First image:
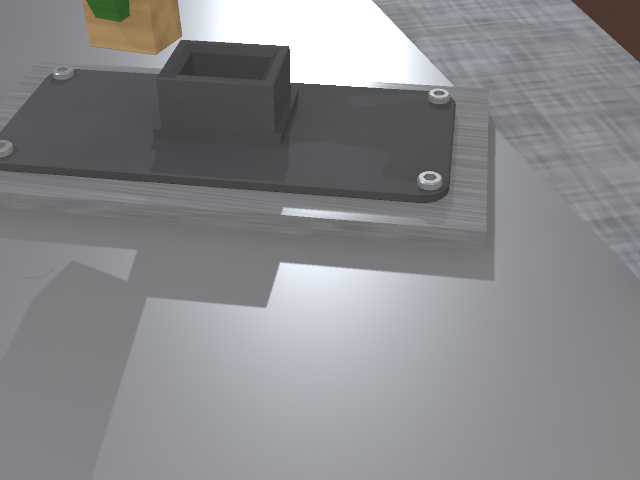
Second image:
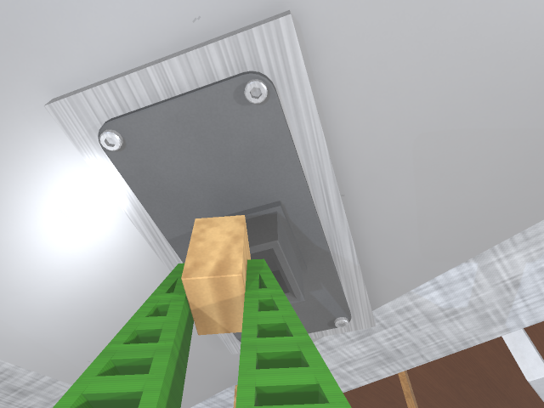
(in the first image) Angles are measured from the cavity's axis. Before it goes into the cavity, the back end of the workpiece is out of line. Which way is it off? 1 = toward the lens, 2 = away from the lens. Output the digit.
2
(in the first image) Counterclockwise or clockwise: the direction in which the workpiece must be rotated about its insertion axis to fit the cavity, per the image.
counterclockwise
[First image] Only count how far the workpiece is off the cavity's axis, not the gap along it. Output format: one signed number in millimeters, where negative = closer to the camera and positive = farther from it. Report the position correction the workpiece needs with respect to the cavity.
-6.4
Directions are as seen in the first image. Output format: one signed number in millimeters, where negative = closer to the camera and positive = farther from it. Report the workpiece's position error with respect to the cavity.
6.4
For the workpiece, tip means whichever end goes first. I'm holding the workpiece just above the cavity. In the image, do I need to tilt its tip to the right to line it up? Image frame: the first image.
No
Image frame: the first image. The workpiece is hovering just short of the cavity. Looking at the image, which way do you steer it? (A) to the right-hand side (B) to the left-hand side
A
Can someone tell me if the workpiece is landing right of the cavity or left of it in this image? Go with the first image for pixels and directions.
It's landing left of it.
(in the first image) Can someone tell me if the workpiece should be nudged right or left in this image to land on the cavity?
It should be nudged right.
